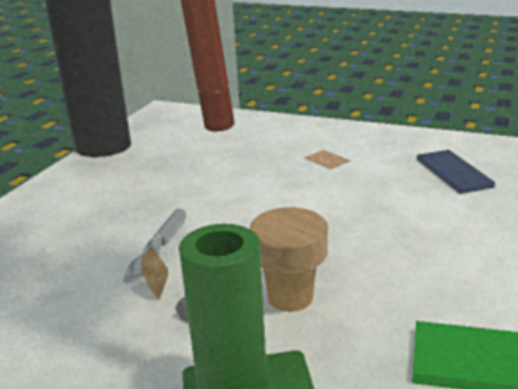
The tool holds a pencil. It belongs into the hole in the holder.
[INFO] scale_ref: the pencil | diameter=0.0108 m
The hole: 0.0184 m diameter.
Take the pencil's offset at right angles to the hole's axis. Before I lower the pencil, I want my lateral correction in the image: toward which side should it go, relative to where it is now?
The left.
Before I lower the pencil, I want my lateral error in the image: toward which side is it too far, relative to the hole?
The right.
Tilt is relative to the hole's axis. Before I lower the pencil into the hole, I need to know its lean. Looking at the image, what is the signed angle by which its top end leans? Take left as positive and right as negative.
5.0°
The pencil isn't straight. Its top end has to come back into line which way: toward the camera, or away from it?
toward
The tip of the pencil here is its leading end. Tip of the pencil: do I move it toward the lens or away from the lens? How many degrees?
Away from the lens, 4.9°
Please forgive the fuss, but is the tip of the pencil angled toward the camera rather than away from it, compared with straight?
Yes
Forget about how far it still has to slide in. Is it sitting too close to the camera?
No
